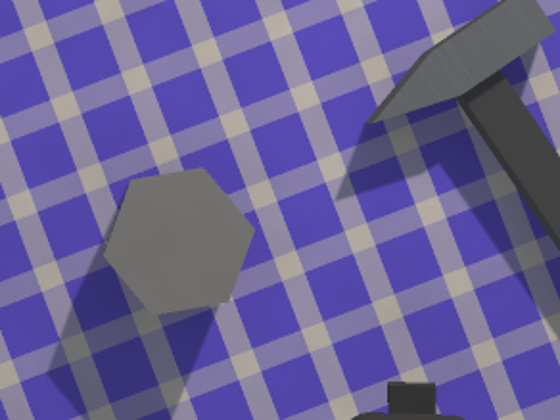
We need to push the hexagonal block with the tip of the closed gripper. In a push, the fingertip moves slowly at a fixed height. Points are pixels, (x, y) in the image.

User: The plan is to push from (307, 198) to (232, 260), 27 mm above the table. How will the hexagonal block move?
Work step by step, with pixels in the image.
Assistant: In the image, it goes mostly left.
The center of mass is at (178, 239).
The push's line passes below the center of mass.
Pushing left, below the center of mass, turns it clockwise.
Answer: It slides, and turns clockwise by about 25° (seen from above).
